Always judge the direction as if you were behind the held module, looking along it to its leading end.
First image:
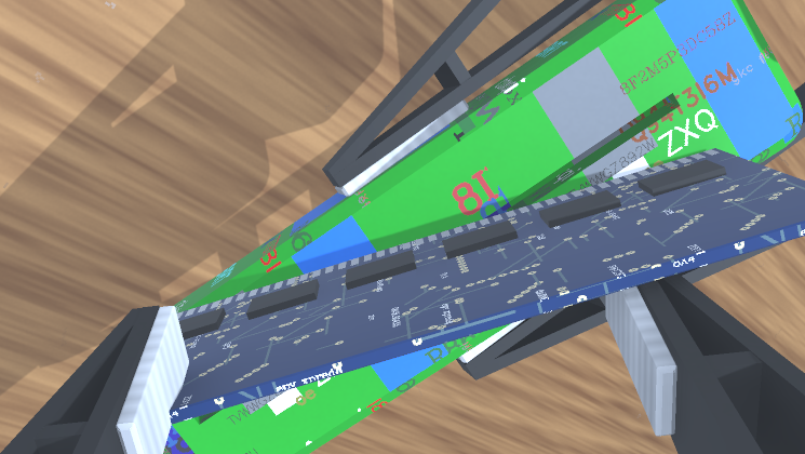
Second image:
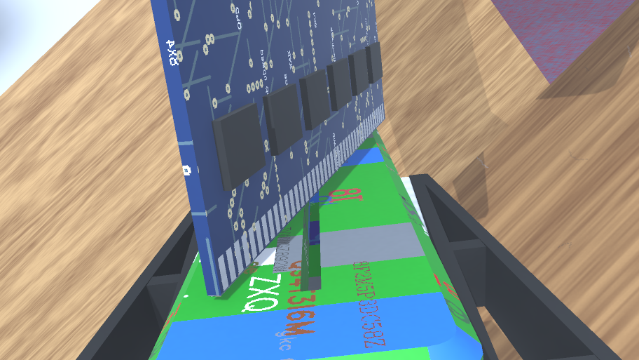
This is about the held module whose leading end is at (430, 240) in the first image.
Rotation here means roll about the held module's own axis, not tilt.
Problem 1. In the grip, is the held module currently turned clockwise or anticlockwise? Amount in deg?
10° anticlockwise

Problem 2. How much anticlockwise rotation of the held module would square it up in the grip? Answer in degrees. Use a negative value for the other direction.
-10

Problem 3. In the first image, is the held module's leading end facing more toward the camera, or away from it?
Away
